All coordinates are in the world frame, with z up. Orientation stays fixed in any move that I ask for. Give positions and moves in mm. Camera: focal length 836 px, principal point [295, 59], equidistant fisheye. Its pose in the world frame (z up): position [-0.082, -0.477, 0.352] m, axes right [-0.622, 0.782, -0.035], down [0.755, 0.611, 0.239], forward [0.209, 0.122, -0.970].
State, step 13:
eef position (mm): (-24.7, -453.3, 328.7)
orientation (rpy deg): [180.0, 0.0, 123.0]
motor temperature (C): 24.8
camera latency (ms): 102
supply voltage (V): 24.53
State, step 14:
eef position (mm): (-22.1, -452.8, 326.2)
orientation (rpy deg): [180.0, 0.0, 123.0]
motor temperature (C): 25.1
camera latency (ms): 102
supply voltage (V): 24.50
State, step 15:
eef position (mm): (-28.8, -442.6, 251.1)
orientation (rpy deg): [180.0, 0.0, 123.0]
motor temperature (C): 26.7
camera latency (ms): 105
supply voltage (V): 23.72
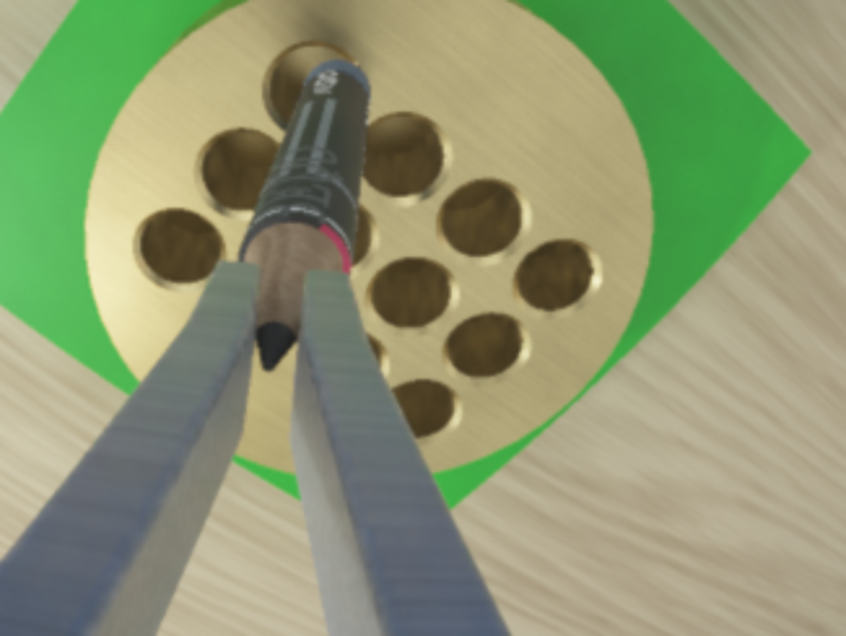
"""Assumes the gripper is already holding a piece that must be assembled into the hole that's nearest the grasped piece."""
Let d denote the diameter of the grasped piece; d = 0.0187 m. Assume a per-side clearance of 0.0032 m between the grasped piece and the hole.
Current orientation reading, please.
[180.0, 0.0, 123.0]

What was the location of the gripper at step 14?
(-22.1, -452.8, 326.2)
